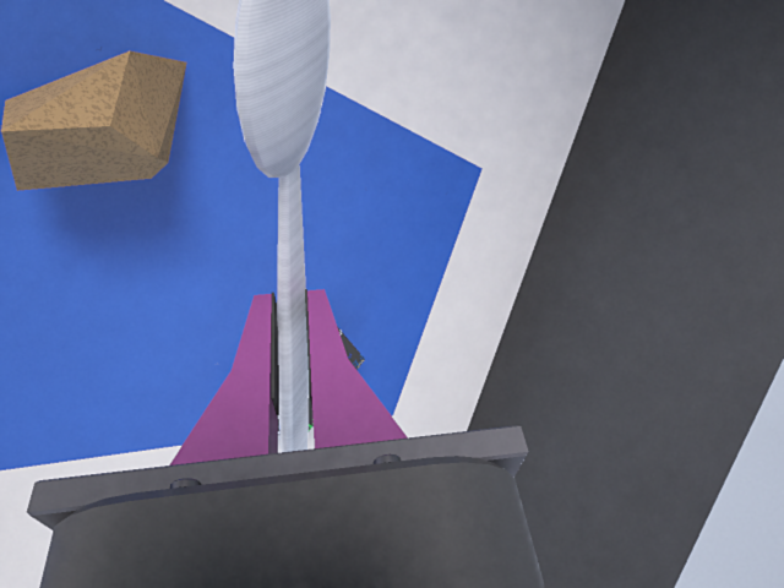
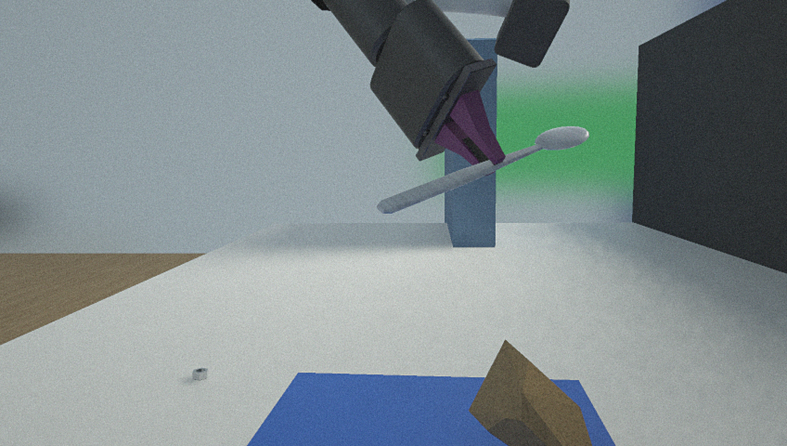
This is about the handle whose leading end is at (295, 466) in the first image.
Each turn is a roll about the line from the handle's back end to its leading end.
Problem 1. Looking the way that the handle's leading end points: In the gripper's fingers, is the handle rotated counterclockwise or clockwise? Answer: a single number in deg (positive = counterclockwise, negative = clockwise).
-31
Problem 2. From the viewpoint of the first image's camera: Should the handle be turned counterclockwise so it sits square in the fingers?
yes
